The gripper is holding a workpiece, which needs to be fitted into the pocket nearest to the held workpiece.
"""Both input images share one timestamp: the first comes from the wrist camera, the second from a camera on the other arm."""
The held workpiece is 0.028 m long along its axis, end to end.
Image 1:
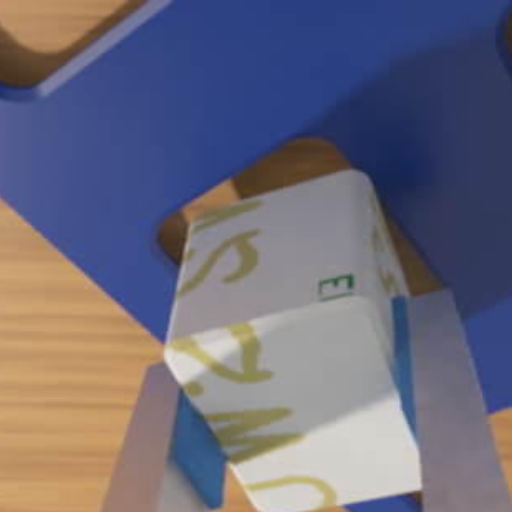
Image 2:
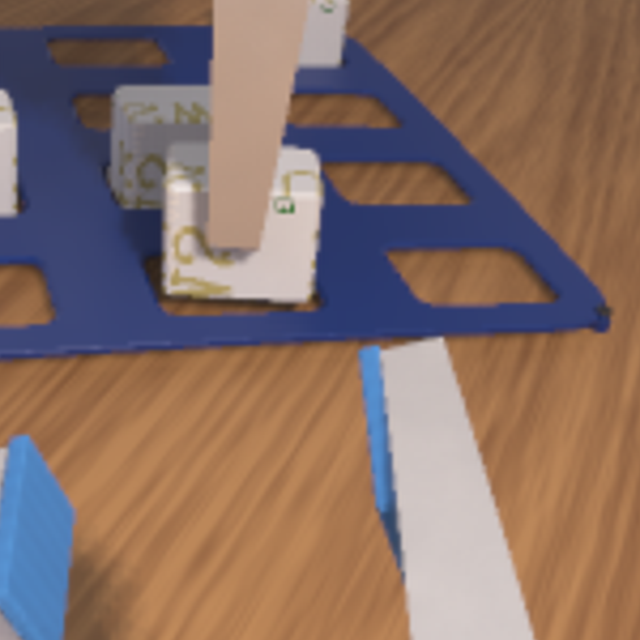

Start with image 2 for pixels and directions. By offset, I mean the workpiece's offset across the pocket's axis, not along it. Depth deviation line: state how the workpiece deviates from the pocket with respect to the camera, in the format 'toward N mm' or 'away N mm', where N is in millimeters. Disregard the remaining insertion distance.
away 0.6 mm
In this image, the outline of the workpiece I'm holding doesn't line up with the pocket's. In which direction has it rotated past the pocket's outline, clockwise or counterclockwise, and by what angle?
Clockwise, 15°.
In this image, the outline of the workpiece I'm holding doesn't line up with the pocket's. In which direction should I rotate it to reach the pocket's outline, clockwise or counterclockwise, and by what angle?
Counterclockwise, 15°.
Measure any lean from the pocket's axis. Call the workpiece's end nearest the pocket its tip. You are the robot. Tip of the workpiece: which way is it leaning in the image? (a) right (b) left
a
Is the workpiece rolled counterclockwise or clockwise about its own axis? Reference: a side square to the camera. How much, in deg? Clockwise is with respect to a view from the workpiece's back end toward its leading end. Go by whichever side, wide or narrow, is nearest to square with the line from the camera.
counterclockwise, 2°
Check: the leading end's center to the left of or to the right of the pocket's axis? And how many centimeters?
right, 0.11 cm
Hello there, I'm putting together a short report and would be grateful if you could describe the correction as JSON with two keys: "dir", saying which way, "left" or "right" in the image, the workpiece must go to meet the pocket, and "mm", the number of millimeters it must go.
{"dir": "left", "mm": 1.1}
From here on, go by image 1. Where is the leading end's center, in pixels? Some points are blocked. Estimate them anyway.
(313, 285)
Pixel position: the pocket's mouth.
(307, 277)
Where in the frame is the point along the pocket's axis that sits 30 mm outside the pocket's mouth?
(306, 430)
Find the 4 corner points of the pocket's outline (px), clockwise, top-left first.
(142, 236), (318, 127), (461, 315), (299, 391)
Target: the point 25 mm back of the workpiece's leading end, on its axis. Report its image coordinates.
(309, 406)
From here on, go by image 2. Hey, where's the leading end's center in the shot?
(236, 274)
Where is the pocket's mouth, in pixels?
(231, 278)
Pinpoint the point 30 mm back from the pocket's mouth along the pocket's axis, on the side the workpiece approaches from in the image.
(244, 163)
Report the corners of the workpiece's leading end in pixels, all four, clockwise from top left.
(169, 247), (304, 254), (308, 303), (165, 295)
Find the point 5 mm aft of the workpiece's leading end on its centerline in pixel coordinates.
(238, 255)
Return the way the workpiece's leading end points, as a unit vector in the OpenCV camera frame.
[-0.04, 0.78, 0.63]
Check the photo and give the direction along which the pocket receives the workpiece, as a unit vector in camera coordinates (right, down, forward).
[-0.08, 0.78, 0.62]
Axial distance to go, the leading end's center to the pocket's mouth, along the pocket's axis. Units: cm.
0.10 cm
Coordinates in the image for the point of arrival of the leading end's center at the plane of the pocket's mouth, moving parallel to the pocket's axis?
(236, 277)
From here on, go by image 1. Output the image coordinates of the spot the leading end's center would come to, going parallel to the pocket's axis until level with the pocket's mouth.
(313, 281)
